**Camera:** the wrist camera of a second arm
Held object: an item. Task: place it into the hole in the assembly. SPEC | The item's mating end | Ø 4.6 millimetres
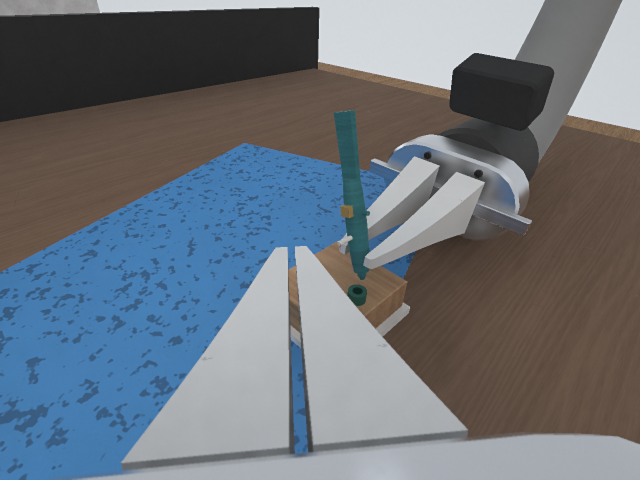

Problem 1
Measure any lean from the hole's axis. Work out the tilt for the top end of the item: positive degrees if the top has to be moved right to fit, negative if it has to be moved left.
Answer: +12°

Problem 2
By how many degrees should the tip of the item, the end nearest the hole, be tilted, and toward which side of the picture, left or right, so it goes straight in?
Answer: 12° to the left

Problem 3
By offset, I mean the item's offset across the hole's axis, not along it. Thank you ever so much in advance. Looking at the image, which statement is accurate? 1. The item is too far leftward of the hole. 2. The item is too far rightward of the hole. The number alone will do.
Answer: 2

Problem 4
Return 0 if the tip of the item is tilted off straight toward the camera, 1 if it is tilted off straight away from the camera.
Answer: 0

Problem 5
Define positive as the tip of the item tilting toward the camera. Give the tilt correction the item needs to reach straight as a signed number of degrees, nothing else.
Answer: -13
